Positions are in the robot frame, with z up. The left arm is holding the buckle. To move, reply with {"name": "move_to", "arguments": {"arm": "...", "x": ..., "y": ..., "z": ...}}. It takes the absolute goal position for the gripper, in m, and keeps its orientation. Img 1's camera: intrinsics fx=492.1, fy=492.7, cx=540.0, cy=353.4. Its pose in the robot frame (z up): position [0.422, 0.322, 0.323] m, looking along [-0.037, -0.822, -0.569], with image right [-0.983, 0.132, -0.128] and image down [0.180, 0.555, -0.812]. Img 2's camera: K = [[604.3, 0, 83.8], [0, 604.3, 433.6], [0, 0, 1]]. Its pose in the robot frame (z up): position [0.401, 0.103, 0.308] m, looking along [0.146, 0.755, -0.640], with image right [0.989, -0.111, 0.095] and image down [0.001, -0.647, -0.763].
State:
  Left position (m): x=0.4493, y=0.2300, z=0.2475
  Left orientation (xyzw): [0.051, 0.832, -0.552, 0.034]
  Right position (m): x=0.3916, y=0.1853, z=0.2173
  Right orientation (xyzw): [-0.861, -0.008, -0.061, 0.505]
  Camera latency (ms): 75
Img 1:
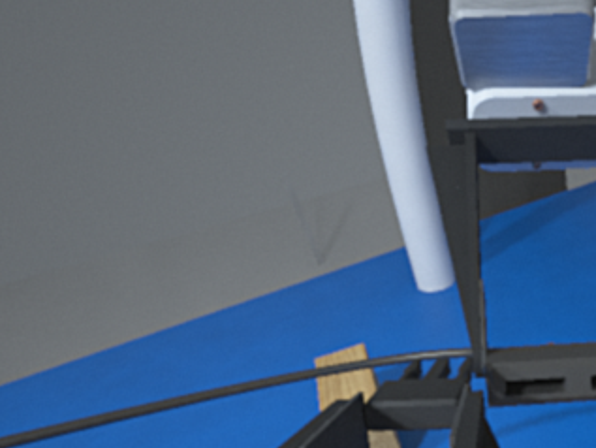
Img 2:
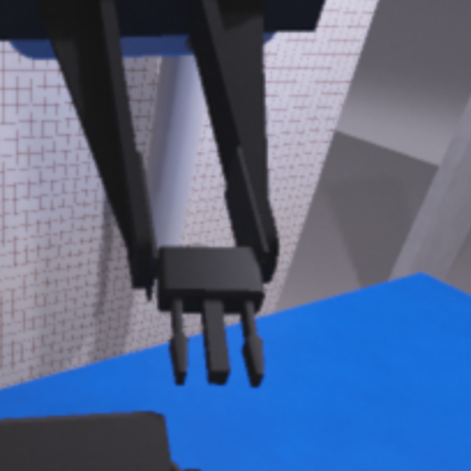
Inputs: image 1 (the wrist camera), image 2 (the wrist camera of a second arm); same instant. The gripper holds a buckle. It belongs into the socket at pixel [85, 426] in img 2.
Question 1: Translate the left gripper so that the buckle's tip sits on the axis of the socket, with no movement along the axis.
{"name": "move_to", "arguments": {"arm": "left", "x": 0.4235, "y": 0.2349, "z": 0.2356}}
